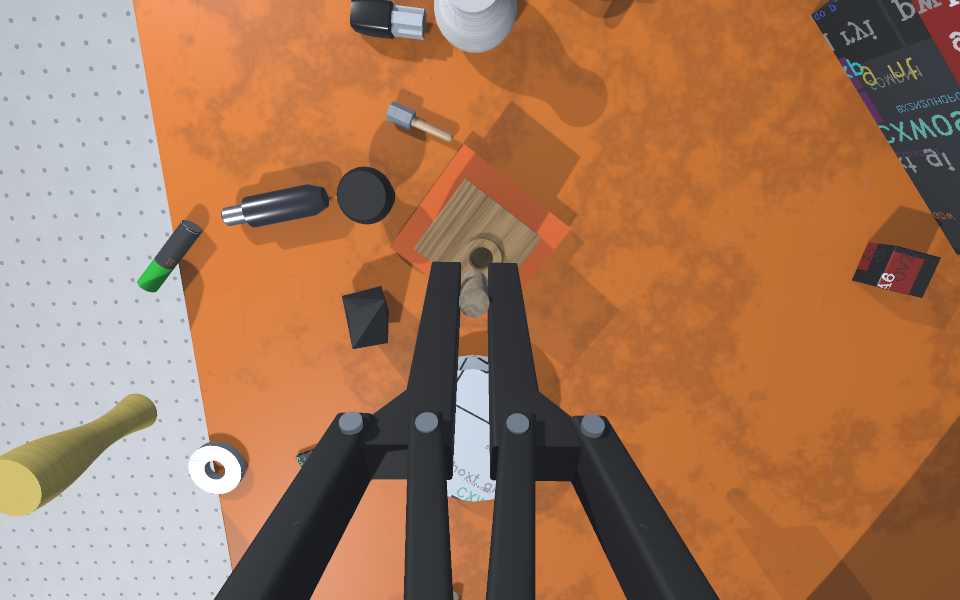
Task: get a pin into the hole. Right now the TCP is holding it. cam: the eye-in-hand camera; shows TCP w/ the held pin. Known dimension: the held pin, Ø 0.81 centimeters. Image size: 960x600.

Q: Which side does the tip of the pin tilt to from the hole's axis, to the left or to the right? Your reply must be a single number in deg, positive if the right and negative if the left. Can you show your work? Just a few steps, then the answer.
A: Tip at [474, 282]
30 mm back along its center line: [474, 301]
If it were straight, that would be at [469, 301]
The difference has a component of 4.4 px to the right
At about 3.72 px/mm, that's 4.4 / 3.72 = 1.2 mm
Its rear end leans asin(1.2 / 30) = 2° that way, so its tip points to the left
=> -2

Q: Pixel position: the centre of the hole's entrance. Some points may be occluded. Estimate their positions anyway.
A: [481, 258]

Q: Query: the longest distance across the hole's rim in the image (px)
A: 22 px

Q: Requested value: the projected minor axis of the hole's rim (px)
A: 22 px

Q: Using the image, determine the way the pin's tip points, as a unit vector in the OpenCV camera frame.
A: [-0.01, -0.21, 0.98]

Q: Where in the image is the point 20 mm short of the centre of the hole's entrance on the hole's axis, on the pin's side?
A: [480, 264]

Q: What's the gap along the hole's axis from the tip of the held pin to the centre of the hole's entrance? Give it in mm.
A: Hard to tell when looking along the axis: about 57 to 80 mm. A side view would settle it.

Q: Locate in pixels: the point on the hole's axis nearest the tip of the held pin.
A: [476, 282]

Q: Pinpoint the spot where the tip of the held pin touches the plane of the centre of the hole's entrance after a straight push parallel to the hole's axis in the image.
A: [480, 258]
